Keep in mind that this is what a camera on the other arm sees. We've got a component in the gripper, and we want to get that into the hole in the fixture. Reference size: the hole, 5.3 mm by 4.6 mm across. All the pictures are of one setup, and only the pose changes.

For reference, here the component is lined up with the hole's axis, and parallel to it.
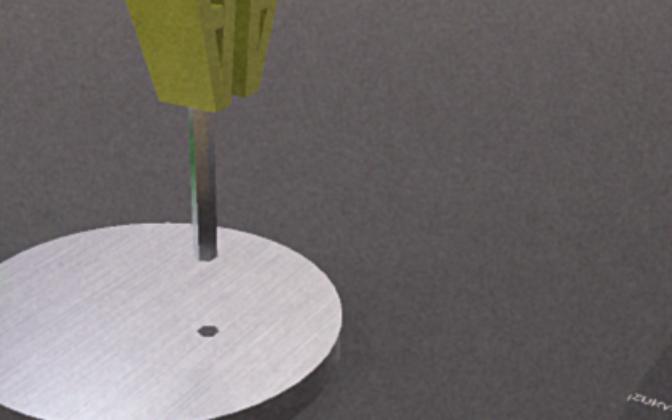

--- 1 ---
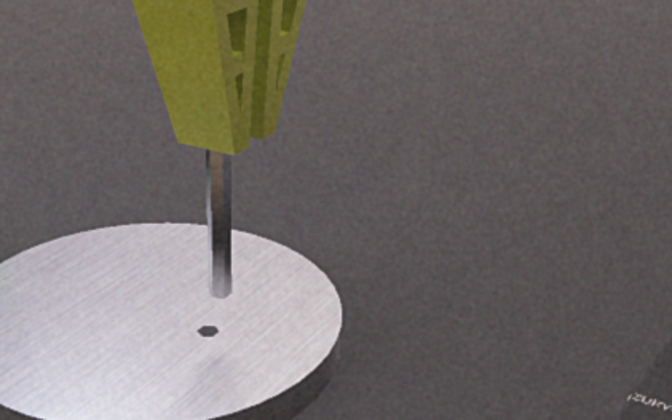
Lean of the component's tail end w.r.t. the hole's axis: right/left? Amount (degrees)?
0 deg

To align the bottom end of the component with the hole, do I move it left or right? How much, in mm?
Left, 3 mm

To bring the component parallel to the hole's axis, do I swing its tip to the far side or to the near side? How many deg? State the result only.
Far side, 1 deg
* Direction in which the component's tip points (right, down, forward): [0.03, 0.83, 0.56]

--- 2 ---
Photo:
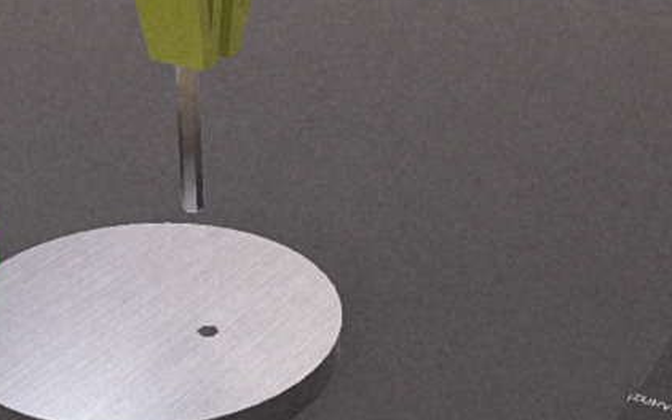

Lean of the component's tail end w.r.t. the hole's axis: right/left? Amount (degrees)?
0 deg

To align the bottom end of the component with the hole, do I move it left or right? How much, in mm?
Right, 3 mm

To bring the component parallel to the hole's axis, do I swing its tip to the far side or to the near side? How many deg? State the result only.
0 deg
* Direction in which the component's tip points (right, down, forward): [0.04, 0.82, 0.57]

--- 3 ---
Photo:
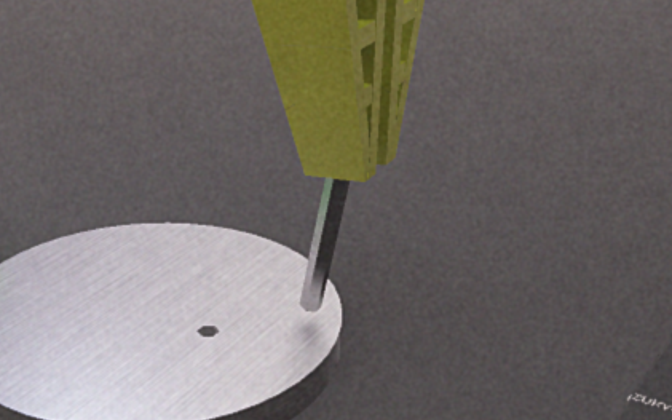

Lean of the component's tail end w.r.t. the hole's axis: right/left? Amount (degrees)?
Right, 8 deg

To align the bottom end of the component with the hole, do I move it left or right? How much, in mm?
Left, 23 mm

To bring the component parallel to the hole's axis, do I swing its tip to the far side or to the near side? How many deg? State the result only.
Near side, 3 deg
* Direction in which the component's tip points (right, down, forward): [-0.10, 0.78, 0.61]

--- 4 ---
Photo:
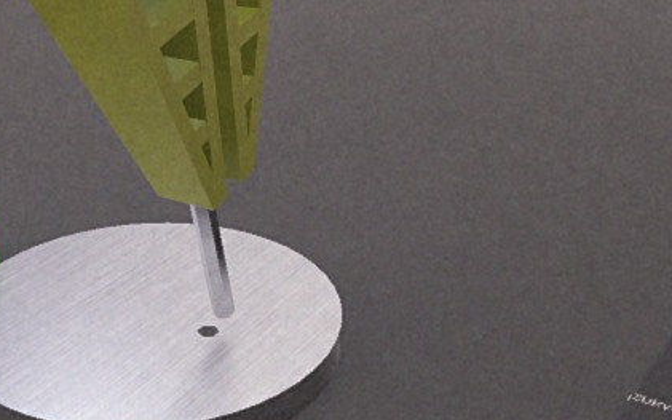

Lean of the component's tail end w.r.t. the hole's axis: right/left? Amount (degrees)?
Left, 8 deg

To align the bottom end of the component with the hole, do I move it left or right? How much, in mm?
Left, 4 mm

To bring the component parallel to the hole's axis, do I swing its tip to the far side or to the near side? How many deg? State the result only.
Near side, 11 deg
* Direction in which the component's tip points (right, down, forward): [0.18, 0.69, 0.70]

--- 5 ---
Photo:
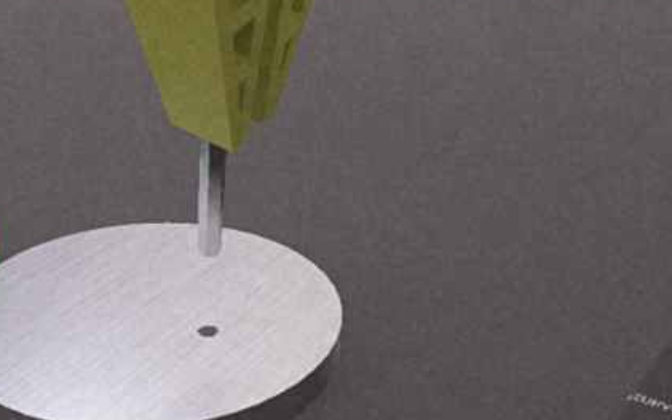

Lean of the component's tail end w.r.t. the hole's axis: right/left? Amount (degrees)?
Right, 3 deg

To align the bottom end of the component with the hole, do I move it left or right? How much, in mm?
Left, 1 mm

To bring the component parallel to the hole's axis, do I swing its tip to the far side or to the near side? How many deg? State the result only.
Near side, 19 deg
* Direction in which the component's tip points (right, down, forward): [-0.01, 0.59, 0.80]

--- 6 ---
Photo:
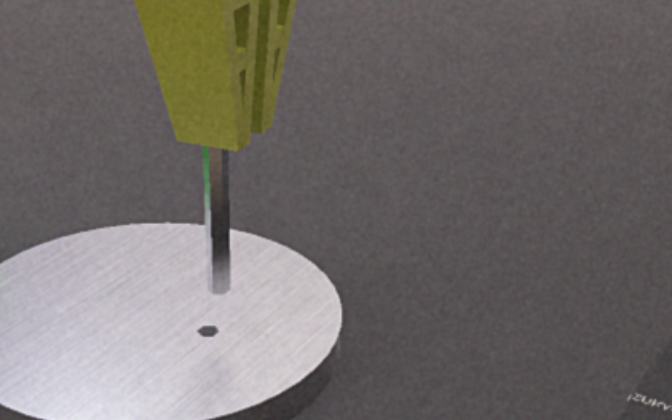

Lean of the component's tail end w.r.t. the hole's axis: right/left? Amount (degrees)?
0 deg

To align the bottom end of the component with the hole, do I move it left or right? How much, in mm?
Left, 3 mm

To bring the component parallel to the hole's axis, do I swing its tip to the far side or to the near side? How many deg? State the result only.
0 deg
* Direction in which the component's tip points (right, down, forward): [0.04, 0.82, 0.57]

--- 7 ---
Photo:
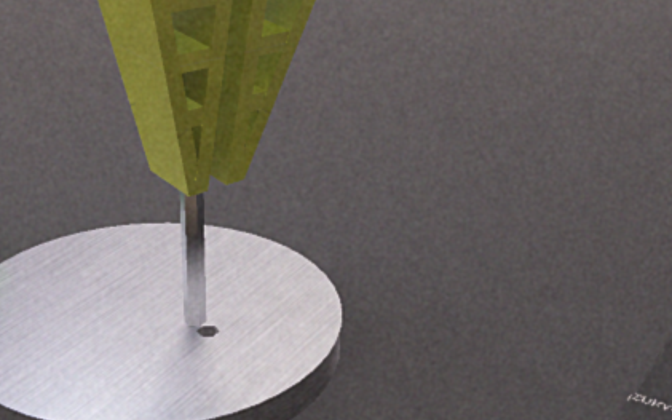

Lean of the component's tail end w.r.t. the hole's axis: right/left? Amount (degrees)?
Right, 1 deg

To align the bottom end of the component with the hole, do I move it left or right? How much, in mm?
Right, 3 mm

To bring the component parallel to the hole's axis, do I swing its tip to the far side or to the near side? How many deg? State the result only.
Far side, 3 deg
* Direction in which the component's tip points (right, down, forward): [0.03, 0.85, 0.53]
